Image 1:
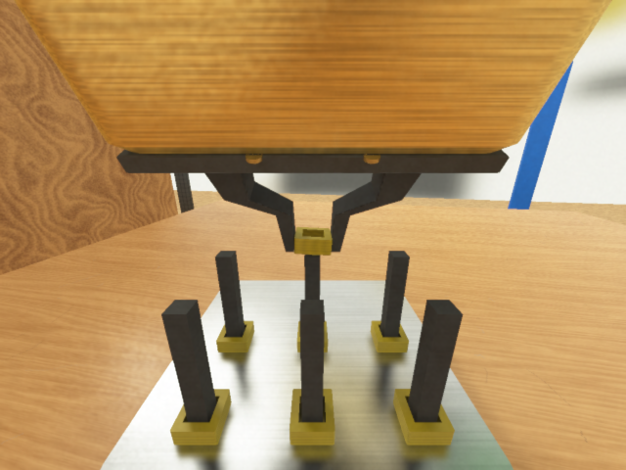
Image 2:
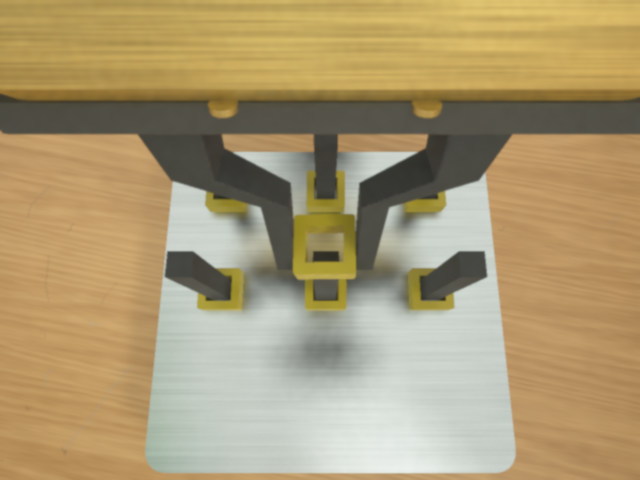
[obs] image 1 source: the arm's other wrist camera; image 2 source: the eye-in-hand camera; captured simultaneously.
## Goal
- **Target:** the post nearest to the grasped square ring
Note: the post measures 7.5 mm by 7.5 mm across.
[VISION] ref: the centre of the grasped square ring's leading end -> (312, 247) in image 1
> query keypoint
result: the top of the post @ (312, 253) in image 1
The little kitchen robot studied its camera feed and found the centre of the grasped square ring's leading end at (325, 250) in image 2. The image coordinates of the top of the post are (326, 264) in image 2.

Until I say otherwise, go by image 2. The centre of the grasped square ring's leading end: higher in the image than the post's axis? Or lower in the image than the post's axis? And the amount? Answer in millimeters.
higher, 2.9 mm
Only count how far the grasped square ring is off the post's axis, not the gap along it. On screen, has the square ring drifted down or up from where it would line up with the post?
Up
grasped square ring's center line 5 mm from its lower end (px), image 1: (313, 237)
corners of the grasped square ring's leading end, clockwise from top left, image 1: (296, 240), (328, 242), (331, 255), (293, 254)
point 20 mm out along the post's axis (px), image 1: (312, 213)
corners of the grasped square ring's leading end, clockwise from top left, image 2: (297, 223), (354, 222), (355, 279), (296, 279)
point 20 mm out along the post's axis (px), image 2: (326, 246)
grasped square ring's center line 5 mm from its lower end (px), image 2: (324, 245)
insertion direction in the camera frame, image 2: [0.00, 0.26, 0.97]
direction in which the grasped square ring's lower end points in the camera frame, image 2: [0.05, 0.27, 0.96]
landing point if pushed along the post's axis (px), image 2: (325, 254)
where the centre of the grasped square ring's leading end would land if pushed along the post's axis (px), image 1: (312, 256)
